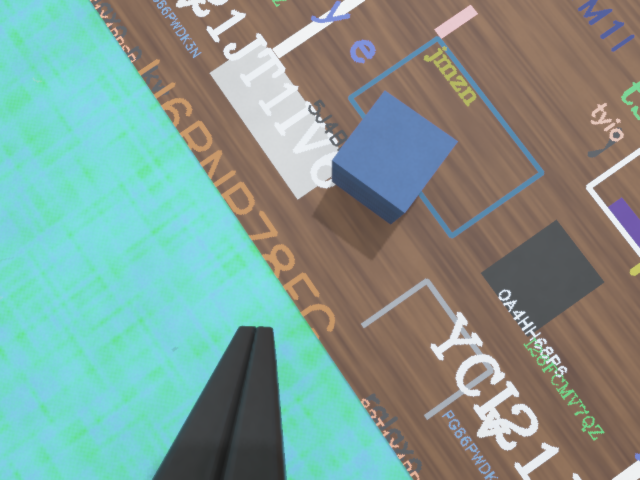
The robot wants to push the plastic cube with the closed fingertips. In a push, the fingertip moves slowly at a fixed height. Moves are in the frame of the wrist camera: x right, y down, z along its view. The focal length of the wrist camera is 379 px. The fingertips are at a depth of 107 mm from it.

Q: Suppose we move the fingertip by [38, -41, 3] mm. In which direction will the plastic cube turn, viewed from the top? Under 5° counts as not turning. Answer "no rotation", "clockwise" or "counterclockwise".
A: counterclockwise

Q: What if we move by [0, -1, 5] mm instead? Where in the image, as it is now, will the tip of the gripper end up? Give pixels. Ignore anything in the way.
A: [261, 327]

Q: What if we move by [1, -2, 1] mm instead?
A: [261, 328]

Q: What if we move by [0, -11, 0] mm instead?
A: [258, 296]
